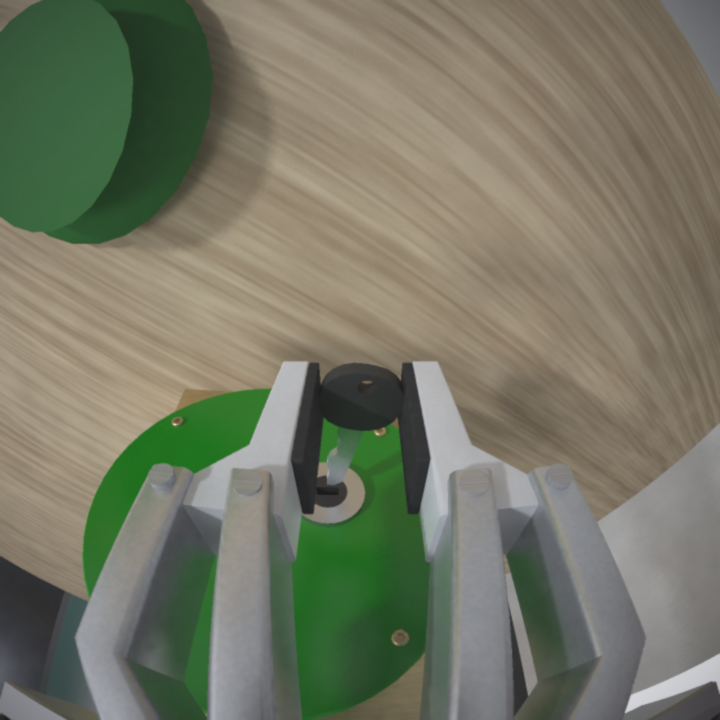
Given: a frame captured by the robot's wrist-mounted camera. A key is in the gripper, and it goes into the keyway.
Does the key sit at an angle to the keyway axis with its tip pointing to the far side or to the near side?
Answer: Far side
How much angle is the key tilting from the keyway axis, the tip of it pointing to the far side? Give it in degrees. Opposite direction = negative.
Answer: 6
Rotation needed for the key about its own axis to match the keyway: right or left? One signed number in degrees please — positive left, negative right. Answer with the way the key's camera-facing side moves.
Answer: -2
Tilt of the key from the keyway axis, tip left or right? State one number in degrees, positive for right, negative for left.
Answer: -10
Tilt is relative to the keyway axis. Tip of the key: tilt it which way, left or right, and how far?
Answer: 10° to the right
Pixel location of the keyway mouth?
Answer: (327, 491)
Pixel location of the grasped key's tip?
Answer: (330, 481)
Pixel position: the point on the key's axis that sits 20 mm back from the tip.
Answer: (344, 444)
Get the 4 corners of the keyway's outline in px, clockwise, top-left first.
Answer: (316, 486), (338, 487), (338, 495), (316, 494)
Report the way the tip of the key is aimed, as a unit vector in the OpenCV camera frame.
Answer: [-0.24, 0.73, 0.64]
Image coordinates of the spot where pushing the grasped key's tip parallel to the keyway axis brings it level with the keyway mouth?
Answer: (330, 491)
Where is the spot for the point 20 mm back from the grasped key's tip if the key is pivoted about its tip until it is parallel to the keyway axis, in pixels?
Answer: (331, 437)
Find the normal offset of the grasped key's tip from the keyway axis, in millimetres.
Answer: 1
